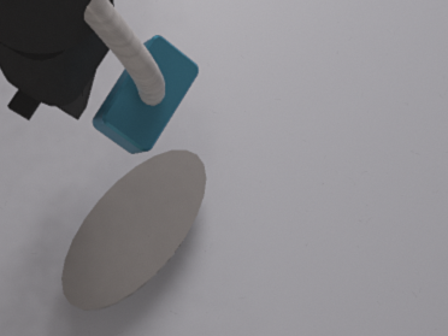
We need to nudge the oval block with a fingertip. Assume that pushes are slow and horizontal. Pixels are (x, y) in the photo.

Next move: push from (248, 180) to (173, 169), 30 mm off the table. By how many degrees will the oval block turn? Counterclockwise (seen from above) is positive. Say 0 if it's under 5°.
17
